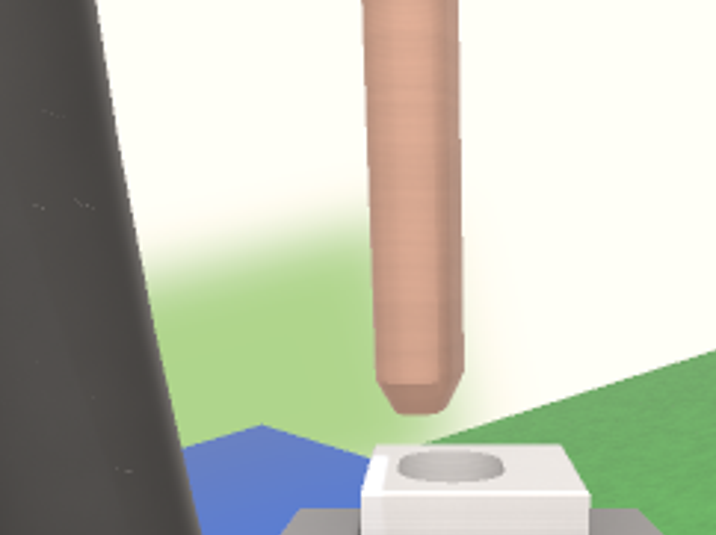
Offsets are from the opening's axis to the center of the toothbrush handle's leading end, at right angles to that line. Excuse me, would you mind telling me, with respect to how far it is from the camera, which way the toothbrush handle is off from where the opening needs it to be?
Too near the camera

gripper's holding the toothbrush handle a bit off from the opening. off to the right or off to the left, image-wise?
to the left

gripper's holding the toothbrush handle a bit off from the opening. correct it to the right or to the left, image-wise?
to the right
